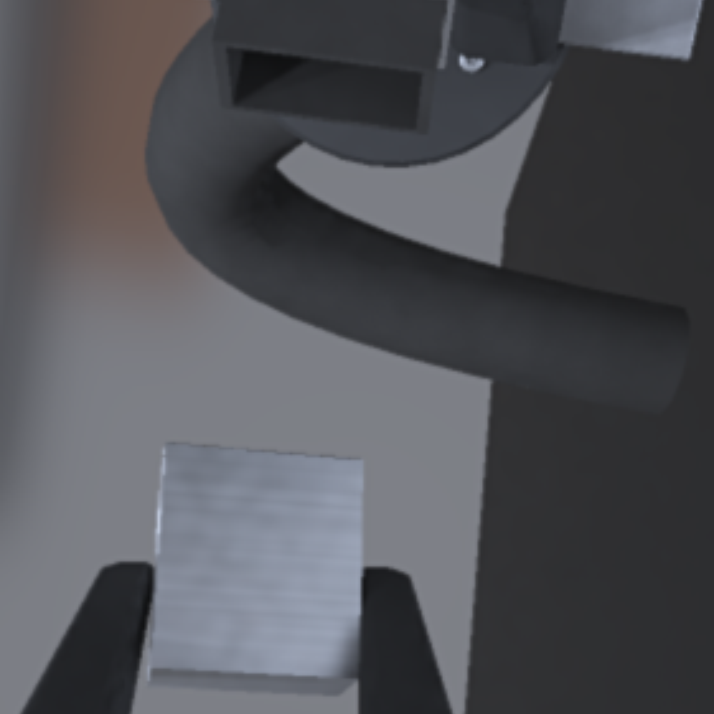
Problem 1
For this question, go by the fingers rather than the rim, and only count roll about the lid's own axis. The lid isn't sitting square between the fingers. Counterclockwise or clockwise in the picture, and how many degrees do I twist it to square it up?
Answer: Counterclockwise, 10°

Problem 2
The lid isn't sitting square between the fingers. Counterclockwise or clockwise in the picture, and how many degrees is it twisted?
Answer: Clockwise, 10°

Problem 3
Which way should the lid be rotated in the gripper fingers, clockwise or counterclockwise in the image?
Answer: Counterclockwise

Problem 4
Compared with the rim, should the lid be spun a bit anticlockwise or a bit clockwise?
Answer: anticlockwise

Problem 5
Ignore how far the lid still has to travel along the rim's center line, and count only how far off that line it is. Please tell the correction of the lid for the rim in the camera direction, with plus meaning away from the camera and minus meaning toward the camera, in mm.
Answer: -49.3 mm

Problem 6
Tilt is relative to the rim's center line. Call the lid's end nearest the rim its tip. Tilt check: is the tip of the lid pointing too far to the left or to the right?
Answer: left

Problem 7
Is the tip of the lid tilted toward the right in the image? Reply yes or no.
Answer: no
